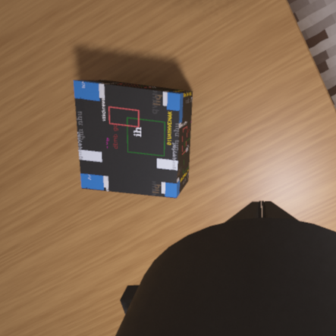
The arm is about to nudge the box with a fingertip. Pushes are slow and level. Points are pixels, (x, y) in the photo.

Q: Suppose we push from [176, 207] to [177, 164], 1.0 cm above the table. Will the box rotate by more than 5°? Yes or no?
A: Yes
